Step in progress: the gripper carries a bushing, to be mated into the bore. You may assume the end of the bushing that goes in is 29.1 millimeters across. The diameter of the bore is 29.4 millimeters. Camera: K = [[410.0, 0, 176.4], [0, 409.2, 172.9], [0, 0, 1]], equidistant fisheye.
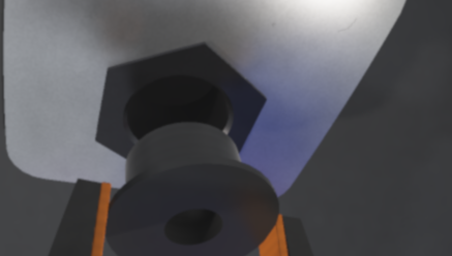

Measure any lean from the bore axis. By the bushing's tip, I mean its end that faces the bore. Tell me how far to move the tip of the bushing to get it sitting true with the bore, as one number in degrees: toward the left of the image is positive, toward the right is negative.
-4°
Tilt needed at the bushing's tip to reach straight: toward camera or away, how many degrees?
Toward, 3°
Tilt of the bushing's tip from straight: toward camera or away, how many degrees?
Away, 3°
